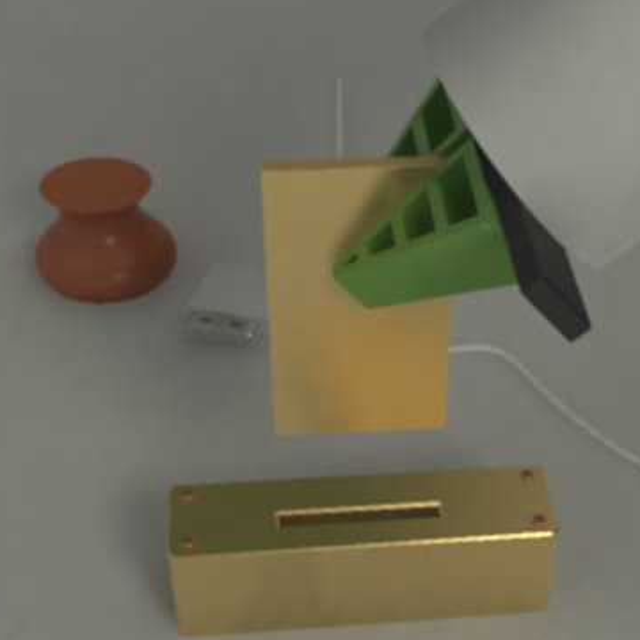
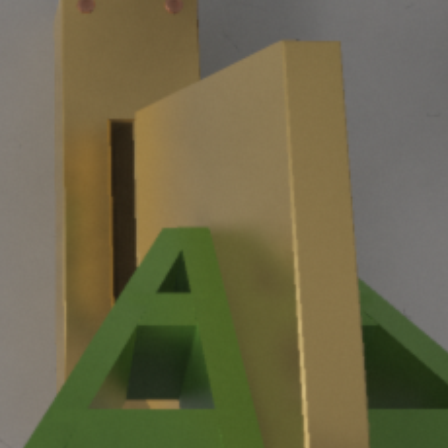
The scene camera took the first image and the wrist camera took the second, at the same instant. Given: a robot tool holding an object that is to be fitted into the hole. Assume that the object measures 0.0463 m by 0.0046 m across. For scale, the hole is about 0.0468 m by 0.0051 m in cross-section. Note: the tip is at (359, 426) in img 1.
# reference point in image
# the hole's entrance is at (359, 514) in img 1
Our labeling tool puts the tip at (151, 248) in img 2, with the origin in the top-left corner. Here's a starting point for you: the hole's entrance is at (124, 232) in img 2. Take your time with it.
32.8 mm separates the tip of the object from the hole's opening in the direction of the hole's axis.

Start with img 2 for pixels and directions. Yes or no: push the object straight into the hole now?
Yes. It's lined up and straight, so guide it straight in.

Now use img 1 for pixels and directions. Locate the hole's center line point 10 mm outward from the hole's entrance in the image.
(359, 488)

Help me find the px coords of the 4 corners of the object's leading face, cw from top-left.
(274, 425), (442, 417), (444, 428), (275, 436)

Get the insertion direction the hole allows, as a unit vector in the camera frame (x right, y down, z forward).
[-0.05, 0.73, 0.68]

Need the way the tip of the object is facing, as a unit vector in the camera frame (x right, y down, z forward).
[-0.05, 0.73, 0.69]

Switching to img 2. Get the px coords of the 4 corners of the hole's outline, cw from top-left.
(110, 121), (133, 121), (139, 349), (114, 349)

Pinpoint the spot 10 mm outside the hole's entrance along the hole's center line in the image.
(131, 236)

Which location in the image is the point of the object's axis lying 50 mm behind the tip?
(225, 293)

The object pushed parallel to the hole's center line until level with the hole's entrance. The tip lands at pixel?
(125, 233)

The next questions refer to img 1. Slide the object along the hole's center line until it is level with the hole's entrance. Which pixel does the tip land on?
(360, 514)

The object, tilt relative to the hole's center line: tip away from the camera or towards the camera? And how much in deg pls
Away, 1 degree
